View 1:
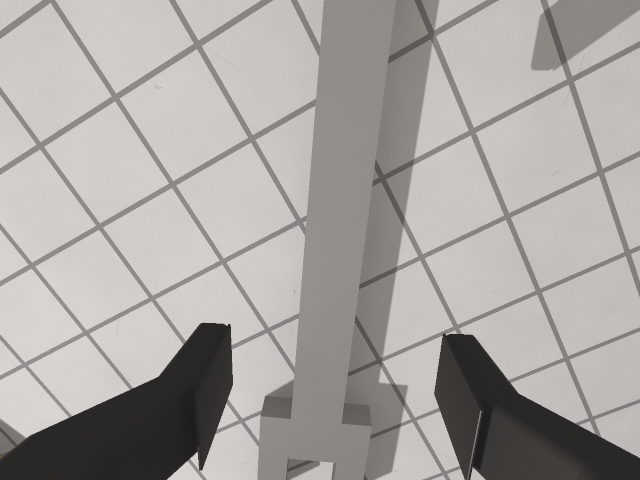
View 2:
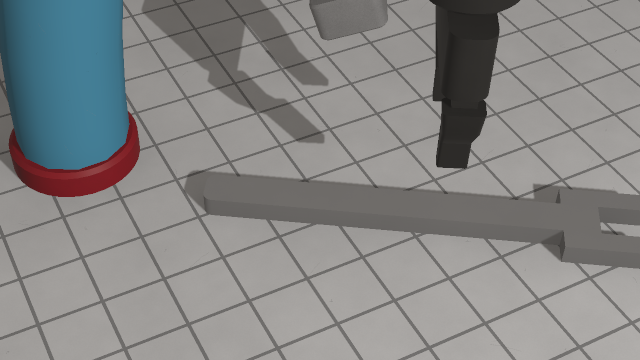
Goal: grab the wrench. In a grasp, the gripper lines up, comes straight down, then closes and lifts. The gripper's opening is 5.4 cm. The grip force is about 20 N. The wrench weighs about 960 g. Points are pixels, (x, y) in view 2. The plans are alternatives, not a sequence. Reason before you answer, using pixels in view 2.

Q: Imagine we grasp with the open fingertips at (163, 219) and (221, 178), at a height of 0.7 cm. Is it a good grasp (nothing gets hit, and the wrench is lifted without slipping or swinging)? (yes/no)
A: Way in: a finger hits the wrench at (231, 176).
Answer: no

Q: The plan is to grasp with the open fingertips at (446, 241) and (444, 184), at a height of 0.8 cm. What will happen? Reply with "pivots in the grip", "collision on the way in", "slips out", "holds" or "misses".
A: Way in: clear.
The fingers overlap it by 0.7 cm from their tips.
Width at the pads: 2.5 cm
Once gripped, the pads press on it head-on.
Weight: about 960 g
Center of mass: (443, 214), 0.2 cm horizontally from the middle of where it's gripped
The pads can hold that.
Answer: holds

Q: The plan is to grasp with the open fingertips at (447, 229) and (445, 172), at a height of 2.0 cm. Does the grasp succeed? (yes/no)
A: Way in: clear.
Between the pads: nothing. They close 0.5 cm short of it.
Answer: no

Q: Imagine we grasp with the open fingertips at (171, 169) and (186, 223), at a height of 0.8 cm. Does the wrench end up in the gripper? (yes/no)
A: Way in: clear.
Between the pads: nothing. They close 0.6 cm to the side of it.
Answer: no
